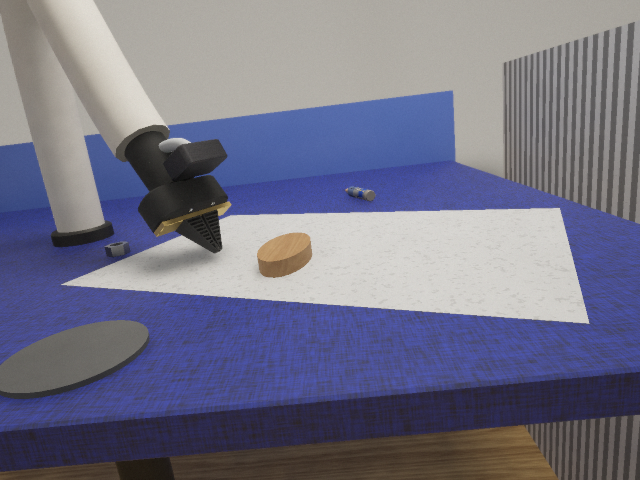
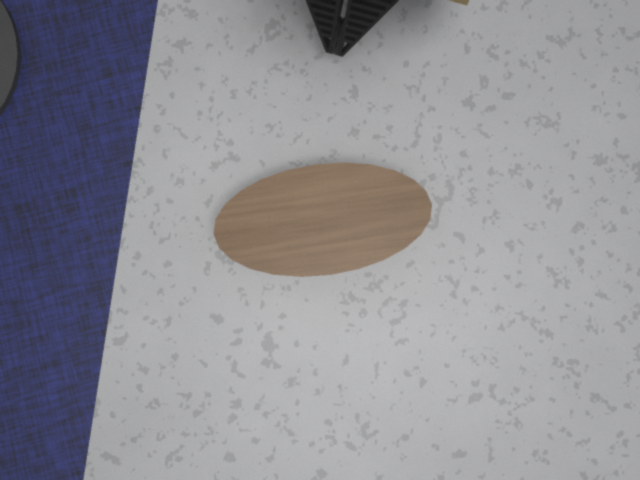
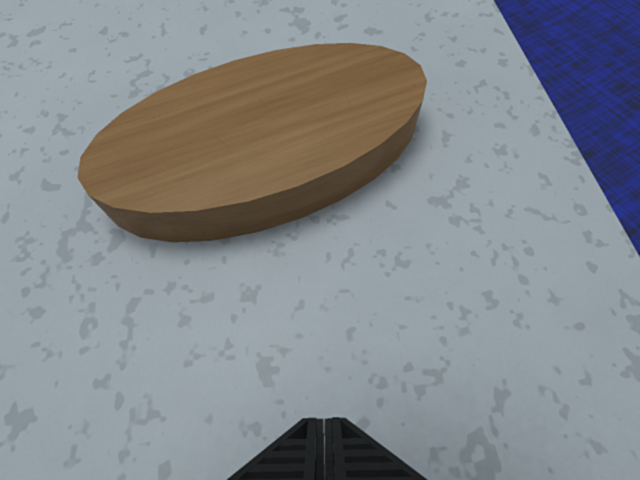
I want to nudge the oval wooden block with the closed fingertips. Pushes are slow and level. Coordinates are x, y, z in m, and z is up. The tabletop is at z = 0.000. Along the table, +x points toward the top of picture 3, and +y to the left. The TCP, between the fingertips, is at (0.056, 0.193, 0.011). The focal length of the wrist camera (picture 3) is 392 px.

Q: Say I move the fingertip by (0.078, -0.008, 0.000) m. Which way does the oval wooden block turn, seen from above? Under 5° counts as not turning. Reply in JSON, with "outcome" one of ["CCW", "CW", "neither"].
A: {"outcome": "CCW"}
